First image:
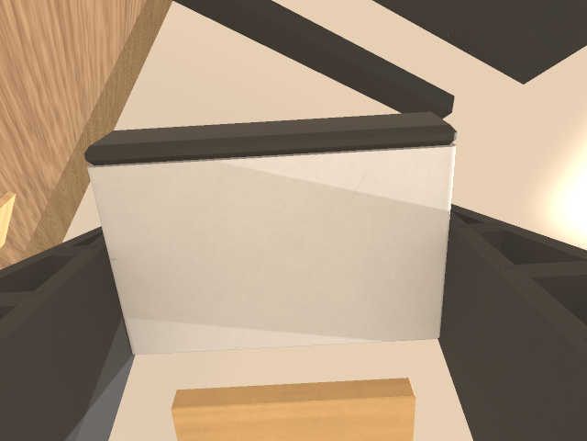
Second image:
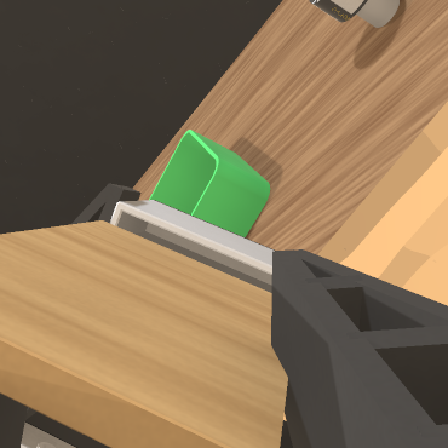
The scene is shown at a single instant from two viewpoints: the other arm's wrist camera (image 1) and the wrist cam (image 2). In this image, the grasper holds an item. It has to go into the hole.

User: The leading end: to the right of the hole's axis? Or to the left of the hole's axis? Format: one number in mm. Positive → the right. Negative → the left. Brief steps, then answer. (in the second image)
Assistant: Leading end at (192, 271), hole at (206, 263)
Gap along the axis ≈ 13.6 mm
Pushed straight in, it lands at (204, 264)
Its miss has a component of 1.9 px to the left
Scale that way ≈ 4.53 px/mm
Offset = 1.9 / 4.53 = 0.4 mm
Final answer: -0.4

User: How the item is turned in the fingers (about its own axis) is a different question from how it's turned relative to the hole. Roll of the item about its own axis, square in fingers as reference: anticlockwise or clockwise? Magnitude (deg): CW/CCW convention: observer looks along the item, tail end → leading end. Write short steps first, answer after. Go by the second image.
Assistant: Across its leading end, its midline runs from (98, 230) to (292, 314)
Square in the fingers, that would run from (93, 276) to (301, 266)
So it's rolled about 26° clockwise
Final answer: 26° clockwise
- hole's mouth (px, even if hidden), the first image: (285, 328)
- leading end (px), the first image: (292, 392)
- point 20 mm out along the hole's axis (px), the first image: (292, 418)
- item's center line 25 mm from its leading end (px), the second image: (163, 291)
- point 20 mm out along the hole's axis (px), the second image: (188, 275)
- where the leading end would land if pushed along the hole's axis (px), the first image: (287, 328)
